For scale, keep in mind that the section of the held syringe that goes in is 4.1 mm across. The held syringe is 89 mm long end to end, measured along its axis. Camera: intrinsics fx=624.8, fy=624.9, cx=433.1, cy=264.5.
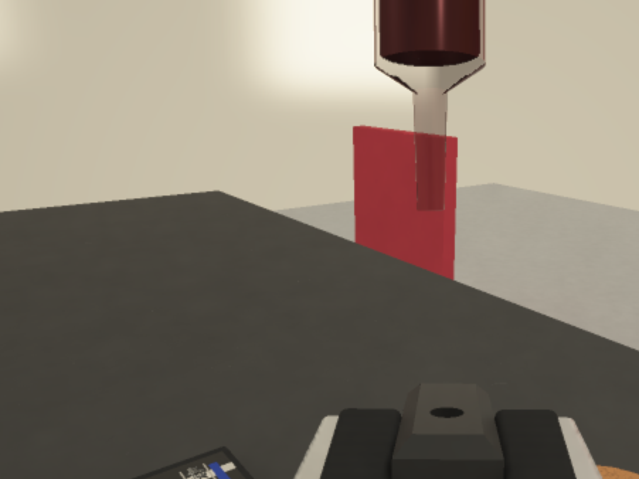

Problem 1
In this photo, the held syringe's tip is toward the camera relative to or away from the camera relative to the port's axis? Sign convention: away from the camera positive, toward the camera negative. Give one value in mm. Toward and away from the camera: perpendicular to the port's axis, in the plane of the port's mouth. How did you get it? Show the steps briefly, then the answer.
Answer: Tip at (430, 209), port at (446, 412)
Gap along the axis ≈ 26.8 mm
Pushed straight in, it lands at (431, 430)
Its miss has a component of 18.3 px toward the camera
Scale that way ≈ 2.48 px/mm
Offset = 18.3 / 2.48 = 7.4 mm
So: -7.4
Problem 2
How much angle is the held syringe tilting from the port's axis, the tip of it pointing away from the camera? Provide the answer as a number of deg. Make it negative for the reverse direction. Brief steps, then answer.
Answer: Tip at (430, 209)
20 mm back along its center line: (429, 38)
If it were straight, that would be at (430, 38)
The difference has a component of 0.4 px away from the camera
At about 2.52 px/mm, that's 0.4 / 2.52 = 0.2 mm
Its tail end leans asin(0.2 / 20) = 1° that way, so its tip points toward the camera
So: -1
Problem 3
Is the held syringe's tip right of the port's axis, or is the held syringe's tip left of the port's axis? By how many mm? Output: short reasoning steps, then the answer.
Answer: Tip at (430, 209), port at (446, 412)
Gap along the axis ≈ 26.8 mm
Pushed straight in, it lands at (431, 430)
Its miss has a component of 15.9 px left
Scale that way ≈ 7.82 px/mm
Offset = 15.9 / 7.82 = 2.0 mm
So: Left, 2.0 mm
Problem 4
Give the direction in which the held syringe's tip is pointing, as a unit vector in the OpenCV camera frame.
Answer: [0.01, 1.00, 0.06]
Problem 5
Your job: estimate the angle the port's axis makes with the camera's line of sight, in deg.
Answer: 73°
